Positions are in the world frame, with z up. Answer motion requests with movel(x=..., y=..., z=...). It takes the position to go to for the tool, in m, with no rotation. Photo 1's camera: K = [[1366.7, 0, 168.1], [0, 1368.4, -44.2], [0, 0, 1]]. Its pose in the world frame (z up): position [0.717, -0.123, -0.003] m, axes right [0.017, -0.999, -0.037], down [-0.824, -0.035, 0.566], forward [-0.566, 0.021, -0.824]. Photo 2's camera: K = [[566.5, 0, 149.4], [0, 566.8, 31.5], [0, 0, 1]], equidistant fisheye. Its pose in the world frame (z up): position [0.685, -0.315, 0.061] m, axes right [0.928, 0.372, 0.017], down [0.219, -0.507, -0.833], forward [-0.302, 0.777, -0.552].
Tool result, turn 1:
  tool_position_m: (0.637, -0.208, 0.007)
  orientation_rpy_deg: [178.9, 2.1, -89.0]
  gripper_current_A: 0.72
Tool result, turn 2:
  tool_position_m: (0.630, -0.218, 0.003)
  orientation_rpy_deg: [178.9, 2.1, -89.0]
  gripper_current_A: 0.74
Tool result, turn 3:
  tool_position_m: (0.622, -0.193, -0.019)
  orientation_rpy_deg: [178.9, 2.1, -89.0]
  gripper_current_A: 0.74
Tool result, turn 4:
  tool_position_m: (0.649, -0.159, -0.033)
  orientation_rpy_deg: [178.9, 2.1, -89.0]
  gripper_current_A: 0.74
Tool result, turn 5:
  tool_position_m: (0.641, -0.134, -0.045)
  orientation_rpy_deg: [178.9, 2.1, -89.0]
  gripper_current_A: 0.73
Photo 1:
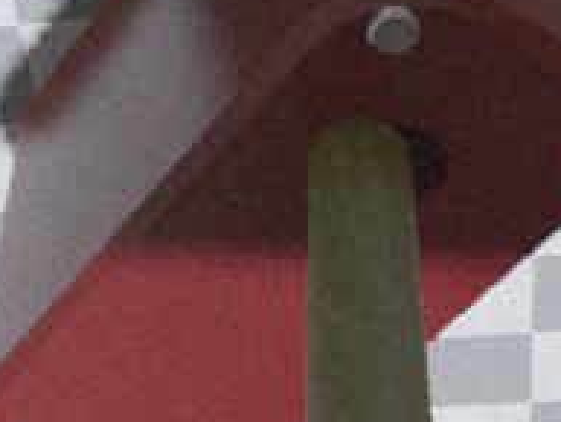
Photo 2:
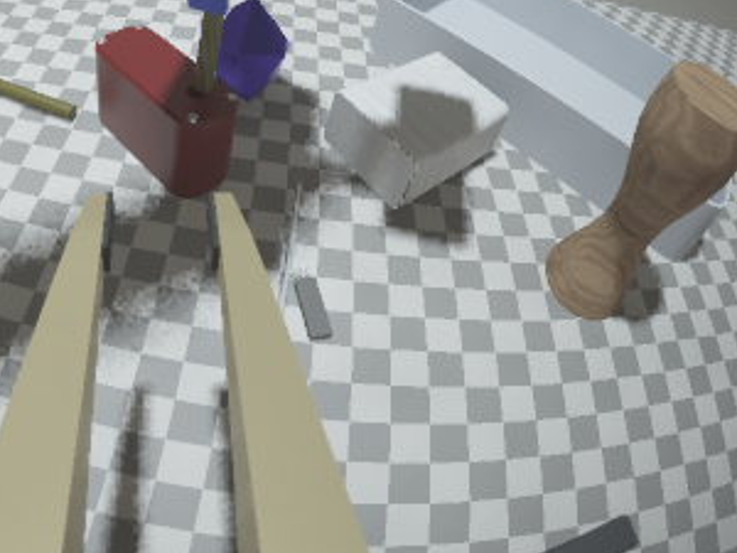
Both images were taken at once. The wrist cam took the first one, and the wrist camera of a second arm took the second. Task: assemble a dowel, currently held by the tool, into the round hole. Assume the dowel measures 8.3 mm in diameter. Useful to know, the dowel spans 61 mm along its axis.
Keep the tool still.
movel(x=0.641, y=-0.134, z=-0.045)
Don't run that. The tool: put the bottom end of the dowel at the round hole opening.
movel(x=0.639, y=-0.137, z=-0.045)
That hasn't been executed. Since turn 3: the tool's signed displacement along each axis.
(0.019, 0.059, -0.026)
